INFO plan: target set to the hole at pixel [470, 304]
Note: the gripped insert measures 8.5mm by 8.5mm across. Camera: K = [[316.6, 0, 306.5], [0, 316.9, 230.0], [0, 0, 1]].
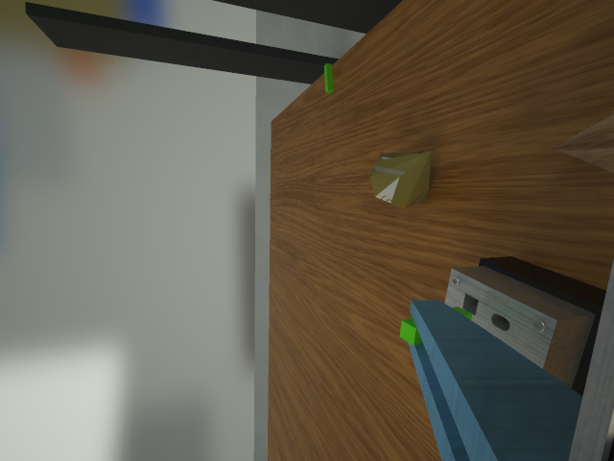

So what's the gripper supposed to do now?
Swing the gripped insert's rear end 4° toward the top of the picture and 9° to the far side, pivoting on its leading end. Turn it 3° clockwise, as seen from its rear end. Move the gripped insert 6 mm toward the top of the picture and 2 mm to the far side. Then slide it straight in.
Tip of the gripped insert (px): (463, 317)
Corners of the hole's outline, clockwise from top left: (465, 293), (478, 300), (474, 315), (462, 307)
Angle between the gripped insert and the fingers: 60°
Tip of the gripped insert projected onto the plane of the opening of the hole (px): (476, 315)
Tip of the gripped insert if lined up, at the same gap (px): (457, 305)
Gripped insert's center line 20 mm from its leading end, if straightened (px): (432, 321)
